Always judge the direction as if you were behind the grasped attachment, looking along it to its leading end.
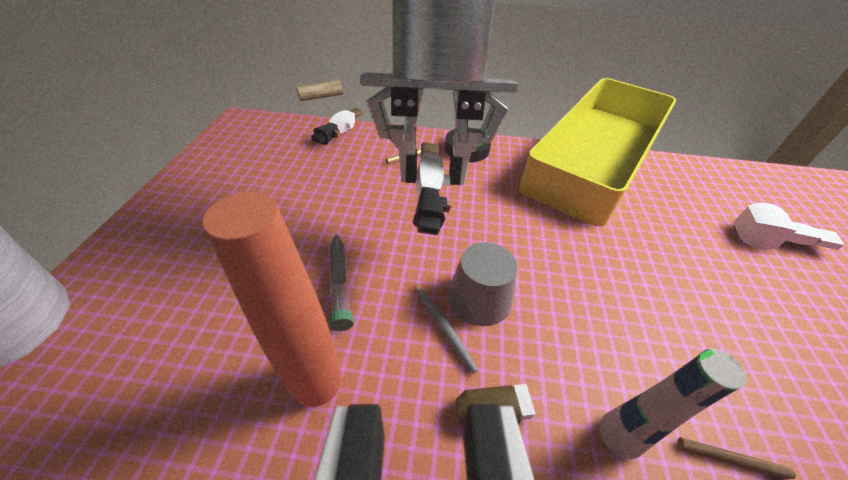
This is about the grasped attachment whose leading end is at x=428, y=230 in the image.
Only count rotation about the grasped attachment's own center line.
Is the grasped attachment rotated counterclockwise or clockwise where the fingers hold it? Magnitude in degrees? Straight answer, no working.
counterclockwise, 11°
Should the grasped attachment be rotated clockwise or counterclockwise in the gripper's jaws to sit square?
clockwise
